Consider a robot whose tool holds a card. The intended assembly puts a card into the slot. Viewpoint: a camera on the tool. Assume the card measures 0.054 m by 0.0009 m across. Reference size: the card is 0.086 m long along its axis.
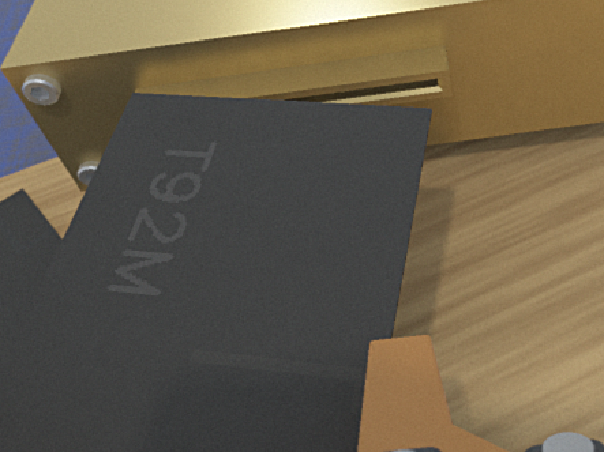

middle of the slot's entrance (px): (290, 105)
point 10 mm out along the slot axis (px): (287, 143)
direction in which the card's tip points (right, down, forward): [0.15, -0.79, 0.59]
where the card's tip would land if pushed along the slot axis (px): (280, 77)
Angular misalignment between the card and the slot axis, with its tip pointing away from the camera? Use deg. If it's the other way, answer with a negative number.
-12
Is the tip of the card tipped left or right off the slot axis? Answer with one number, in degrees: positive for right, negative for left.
10
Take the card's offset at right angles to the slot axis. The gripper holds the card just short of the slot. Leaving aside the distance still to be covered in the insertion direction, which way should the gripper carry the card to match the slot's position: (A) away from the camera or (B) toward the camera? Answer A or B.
A
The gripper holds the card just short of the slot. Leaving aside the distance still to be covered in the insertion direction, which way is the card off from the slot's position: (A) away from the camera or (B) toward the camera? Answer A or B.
B
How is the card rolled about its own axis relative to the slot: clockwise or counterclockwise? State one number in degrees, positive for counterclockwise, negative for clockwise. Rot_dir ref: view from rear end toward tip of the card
-1
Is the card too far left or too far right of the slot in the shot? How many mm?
Left, 2.3 mm
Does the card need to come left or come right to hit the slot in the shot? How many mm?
Right, 2.3 mm
